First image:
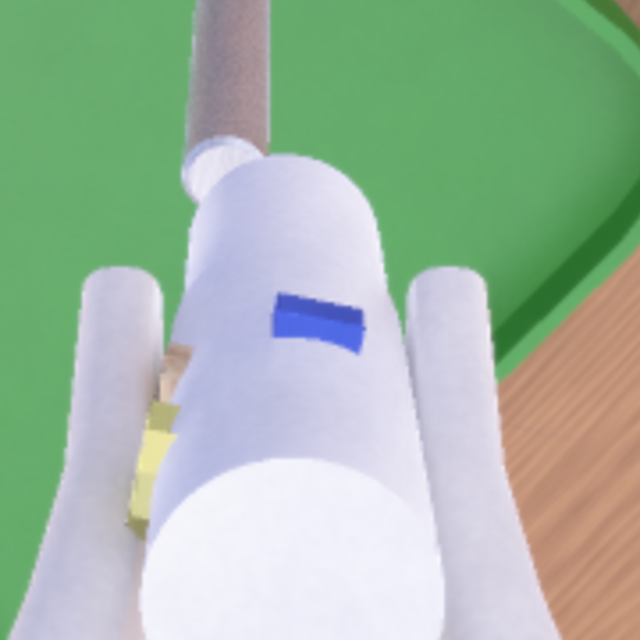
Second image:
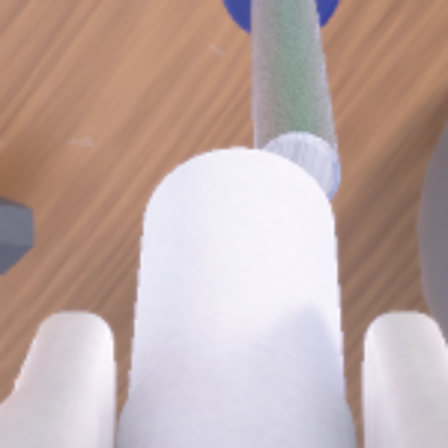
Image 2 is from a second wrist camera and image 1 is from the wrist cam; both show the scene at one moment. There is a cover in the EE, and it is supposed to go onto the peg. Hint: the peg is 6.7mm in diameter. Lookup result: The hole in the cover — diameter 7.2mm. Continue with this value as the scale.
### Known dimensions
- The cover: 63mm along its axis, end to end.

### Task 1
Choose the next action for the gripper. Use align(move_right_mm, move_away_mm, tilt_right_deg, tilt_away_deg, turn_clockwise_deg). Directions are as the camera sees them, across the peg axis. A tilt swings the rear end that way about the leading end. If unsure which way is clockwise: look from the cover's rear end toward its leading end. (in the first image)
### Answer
align(-4.5, 0.4, 0, 13, 0)
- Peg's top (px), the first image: (225, 178)
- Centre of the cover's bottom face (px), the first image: (284, 245)
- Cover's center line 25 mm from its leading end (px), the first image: (286, 354)
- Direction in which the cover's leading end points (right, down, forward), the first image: [-0.01, -0.23, 0.97]
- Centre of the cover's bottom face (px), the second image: (239, 229)
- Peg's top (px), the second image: (297, 176)
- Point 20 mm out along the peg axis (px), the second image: (305, 269)
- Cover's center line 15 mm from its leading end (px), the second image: (237, 354)
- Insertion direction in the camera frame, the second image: [0.00, -0.17, 0.99]
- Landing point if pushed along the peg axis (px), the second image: (239, 179)
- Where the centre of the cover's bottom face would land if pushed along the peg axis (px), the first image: (284, 175)
